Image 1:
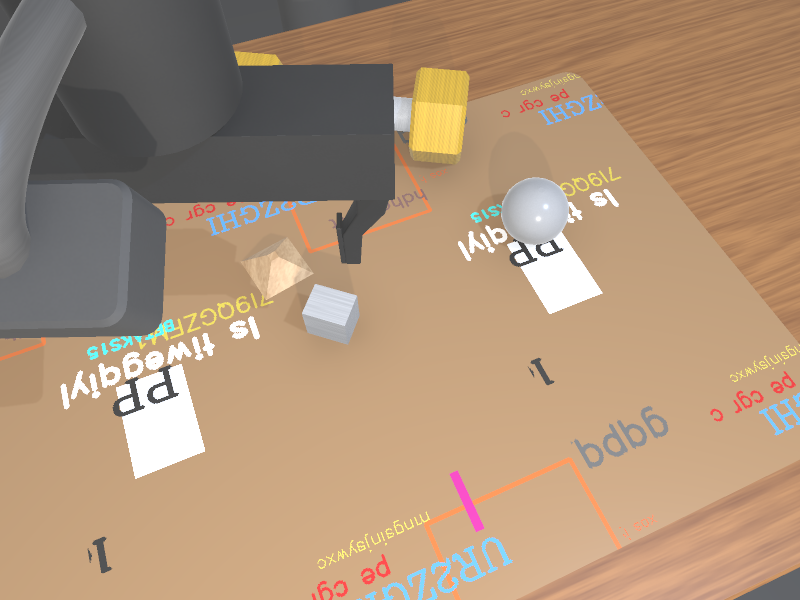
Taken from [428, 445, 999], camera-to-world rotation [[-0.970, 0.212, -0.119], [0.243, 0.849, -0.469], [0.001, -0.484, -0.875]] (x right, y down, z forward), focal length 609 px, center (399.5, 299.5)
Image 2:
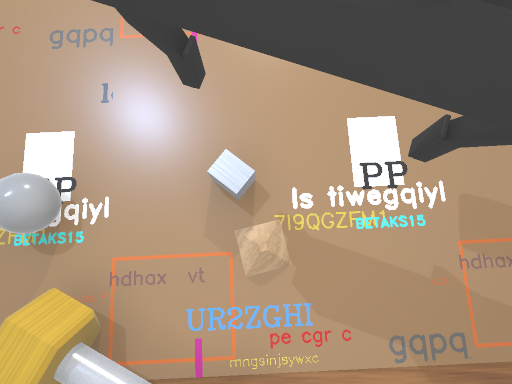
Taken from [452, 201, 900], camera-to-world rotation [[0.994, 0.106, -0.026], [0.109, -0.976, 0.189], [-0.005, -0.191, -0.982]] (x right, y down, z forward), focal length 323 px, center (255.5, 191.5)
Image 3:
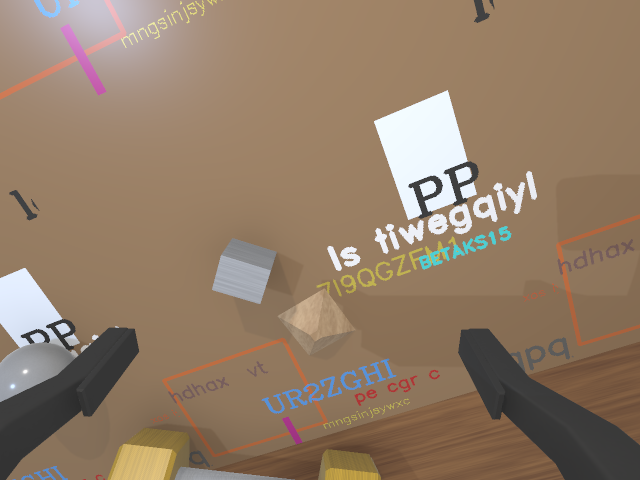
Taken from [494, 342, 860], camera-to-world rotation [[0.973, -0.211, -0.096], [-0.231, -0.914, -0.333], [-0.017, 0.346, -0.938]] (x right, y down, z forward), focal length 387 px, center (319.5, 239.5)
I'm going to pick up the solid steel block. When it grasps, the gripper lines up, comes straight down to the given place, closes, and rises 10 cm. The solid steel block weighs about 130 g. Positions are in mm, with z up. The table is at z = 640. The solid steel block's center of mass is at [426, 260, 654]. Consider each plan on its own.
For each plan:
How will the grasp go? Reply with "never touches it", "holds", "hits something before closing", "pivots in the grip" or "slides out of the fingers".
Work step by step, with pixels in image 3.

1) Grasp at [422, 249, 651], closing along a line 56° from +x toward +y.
Open fingertips: [222, 353] and [272, 205]
Their height above the table: 11 mm
Way in: clear.
The fingers overlap it by 16 mm from their tips.
Width at the pads: 22 mm
Once gripped, the pads press on it head-on.
Weight: about 130 g
Center of mass: [245, 270], 3 mm horizontally from the middle of where it's gripped
The pads can hold that.
Answer: holds

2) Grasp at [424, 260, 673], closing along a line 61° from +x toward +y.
Open fingertips: [217, 362] and [257, 192]
Their height above the table: 33 mm
Way in: clear.
Between the pads: nothing. They close 5 mm short of it.
Answer: never touches it

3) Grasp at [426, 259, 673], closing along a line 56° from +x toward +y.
Open fingertips: [214, 361] and [270, 196]
Their height above the table: 33 mm
Way in: clear.
Between the pads: nothing. They close 5 mm short of it.
Answer: never touches it

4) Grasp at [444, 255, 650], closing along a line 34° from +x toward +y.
Open fingertips: [223, 323] and [339, 205]
Their height above the table: 10 mm
Way in: clear.
The fingers overlap it by 17 mm from their tips.
They meet a corner or a slope.
That's too steep for friction to hold.
Answer: slides out of the fingers

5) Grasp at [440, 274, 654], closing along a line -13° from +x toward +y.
Open fingertips: [170, 243] and [354, 242]
Their height above the table: 14 mm
Way in: clear.
The fingers overlap it by 13 mm from their tips.
They meet a corner or a slope.
That's too steep for friction to hold.
Answer: slides out of the fingers

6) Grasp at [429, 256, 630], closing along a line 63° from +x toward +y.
Open fingertips: [245, 327] and [275, 179]
Their height above the table: -10 mm
Way in: a finger hits the table at [236, 334].
Answer: hits something before closing
